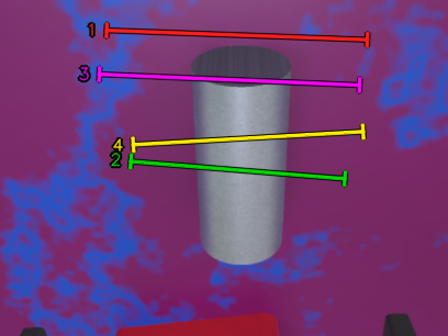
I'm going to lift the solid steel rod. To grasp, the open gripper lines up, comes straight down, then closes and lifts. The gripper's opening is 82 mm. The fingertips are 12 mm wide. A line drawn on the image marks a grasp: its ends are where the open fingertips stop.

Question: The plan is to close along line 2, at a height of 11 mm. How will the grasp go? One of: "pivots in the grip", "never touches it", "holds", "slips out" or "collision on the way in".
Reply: holds
